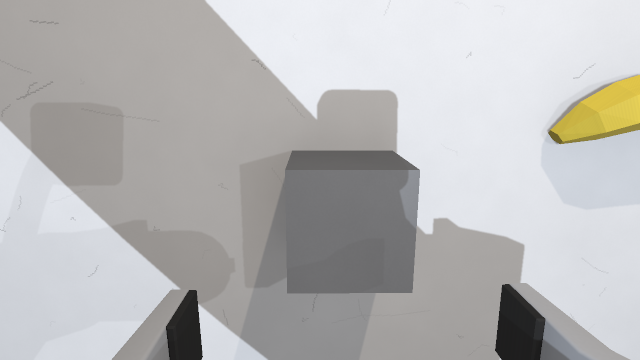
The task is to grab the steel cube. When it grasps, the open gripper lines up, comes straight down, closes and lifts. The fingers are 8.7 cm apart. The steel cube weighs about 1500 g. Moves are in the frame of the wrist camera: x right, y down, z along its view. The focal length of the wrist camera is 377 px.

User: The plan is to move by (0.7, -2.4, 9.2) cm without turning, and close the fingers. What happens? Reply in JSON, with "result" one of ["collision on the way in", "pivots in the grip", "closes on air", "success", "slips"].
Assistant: {"result": "success"}

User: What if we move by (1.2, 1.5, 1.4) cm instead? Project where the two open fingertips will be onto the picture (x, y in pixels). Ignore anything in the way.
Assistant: (251, 352) and (516, 347)
